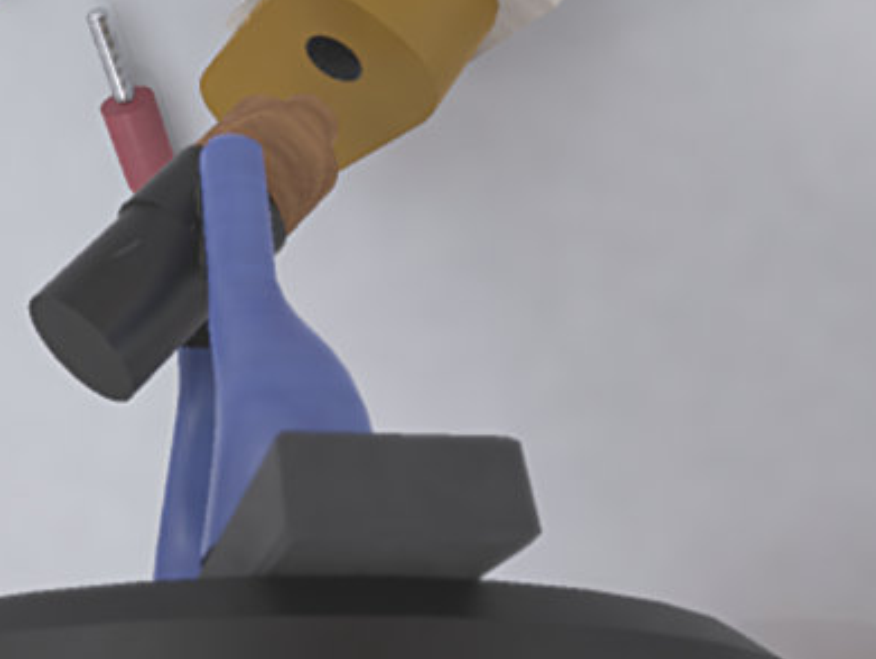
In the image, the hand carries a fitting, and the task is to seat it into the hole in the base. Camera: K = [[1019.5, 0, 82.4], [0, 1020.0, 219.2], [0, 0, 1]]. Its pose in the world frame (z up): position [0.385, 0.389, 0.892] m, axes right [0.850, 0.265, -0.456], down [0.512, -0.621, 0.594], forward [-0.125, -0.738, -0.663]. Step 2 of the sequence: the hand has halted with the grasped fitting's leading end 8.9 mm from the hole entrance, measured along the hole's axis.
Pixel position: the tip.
[313, 118]

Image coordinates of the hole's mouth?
[333, 59]

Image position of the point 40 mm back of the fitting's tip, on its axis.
[105, 324]

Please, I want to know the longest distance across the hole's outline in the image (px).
63 px

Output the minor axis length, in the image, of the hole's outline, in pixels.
35 px

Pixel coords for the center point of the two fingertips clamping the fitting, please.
[212, 203]

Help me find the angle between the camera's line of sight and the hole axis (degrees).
57.7°

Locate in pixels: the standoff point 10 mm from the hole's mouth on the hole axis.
[292, 114]

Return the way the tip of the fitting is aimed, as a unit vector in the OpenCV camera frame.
[0.67, -0.60, 0.43]

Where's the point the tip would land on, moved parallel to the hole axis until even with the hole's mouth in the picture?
[349, 68]

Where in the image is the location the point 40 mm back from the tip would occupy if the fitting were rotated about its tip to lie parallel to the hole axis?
[129, 369]

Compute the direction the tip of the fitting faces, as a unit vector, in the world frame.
[0.20, 0.23, -0.95]

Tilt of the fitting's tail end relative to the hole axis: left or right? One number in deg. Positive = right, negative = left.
-7.3

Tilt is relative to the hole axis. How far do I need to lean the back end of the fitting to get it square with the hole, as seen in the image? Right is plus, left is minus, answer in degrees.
7.3°

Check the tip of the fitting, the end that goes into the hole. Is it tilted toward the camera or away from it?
Away from it

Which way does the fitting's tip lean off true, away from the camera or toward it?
Away

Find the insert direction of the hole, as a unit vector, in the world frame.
[0.08, 0.41, -0.91]

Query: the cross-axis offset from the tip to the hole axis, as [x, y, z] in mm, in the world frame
[-2.4, -0.1, -0.3]
